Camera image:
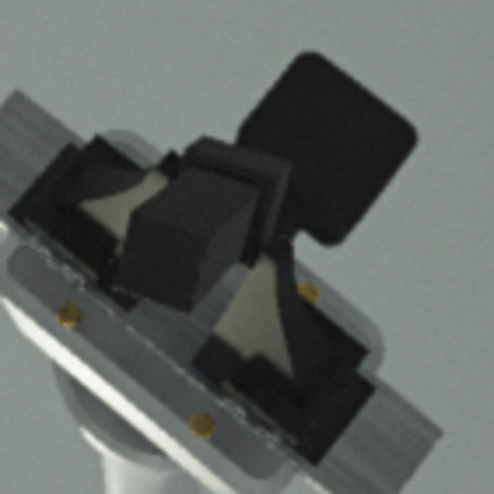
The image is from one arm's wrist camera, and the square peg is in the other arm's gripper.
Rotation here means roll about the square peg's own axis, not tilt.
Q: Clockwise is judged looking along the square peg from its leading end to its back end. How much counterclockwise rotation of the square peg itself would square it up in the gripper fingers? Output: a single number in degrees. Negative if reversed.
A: -20
